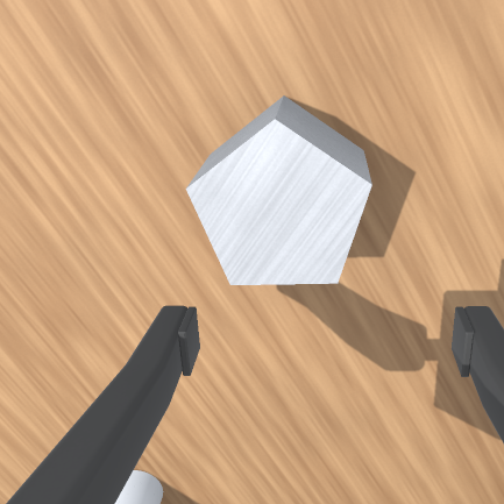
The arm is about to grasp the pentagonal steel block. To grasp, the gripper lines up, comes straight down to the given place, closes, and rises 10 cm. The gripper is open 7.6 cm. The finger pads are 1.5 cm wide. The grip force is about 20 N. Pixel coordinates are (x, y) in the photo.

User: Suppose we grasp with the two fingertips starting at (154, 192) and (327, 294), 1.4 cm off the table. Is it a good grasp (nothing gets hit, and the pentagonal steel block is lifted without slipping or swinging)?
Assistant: No.
